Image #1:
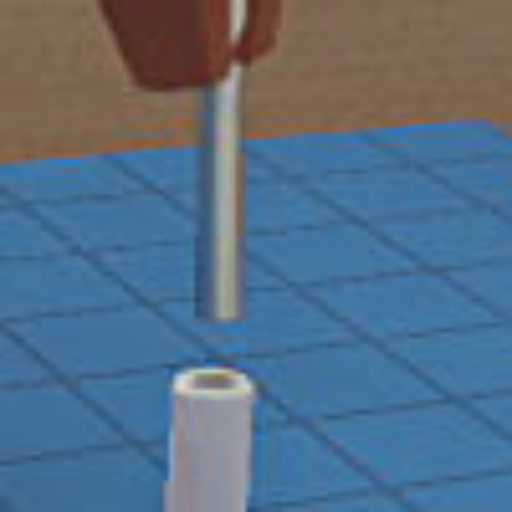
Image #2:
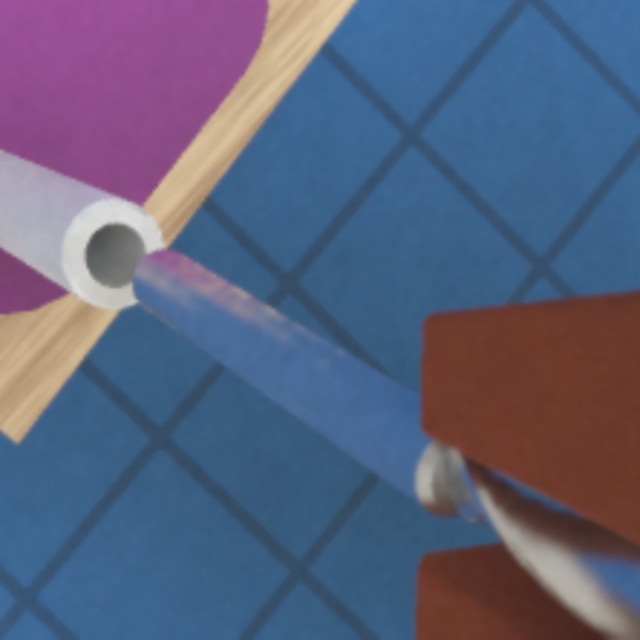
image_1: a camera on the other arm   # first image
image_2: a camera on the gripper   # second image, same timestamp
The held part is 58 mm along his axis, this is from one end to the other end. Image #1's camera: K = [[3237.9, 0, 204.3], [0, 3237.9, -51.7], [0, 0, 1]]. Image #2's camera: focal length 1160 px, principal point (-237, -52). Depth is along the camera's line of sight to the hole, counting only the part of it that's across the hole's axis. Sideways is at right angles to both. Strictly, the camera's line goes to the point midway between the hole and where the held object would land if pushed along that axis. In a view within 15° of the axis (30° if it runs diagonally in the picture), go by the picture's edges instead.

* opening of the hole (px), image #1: (213, 381)
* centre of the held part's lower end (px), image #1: (216, 319)
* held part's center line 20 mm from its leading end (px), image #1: (219, 123)
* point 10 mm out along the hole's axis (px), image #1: (218, 287)
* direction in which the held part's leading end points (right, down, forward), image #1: [-0.02, 0.99, 0.10]
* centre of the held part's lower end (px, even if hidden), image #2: (158, 278)
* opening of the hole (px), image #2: (115, 255)
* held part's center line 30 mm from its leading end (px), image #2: (536, 525)
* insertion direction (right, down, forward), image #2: [-0.14, 0.03, 0.99]
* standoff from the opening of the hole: 6.6 mm
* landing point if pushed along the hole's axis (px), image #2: (115, 256)
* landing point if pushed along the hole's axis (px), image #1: (213, 381)
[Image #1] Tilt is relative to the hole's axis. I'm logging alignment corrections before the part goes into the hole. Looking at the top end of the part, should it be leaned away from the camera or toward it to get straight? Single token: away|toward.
toward
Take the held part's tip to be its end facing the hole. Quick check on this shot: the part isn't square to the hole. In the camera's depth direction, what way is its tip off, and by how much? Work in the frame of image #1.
Toward the camera, 8°
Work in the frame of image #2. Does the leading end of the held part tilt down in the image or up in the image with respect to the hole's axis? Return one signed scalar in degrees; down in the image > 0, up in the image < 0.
-4
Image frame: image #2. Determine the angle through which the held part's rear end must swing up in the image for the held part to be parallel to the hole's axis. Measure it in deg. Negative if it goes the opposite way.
4
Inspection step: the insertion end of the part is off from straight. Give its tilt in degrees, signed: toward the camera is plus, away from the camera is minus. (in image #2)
7°
